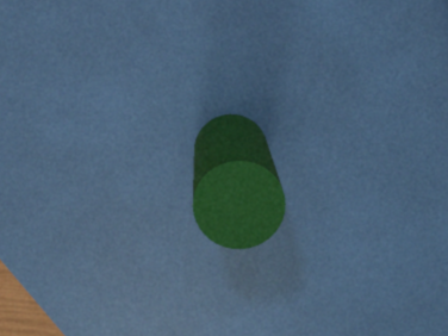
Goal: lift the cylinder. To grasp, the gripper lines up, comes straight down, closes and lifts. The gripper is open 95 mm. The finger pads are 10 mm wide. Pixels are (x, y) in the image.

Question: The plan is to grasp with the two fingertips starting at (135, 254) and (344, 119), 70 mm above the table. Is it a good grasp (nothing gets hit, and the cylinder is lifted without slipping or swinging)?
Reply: Yes.
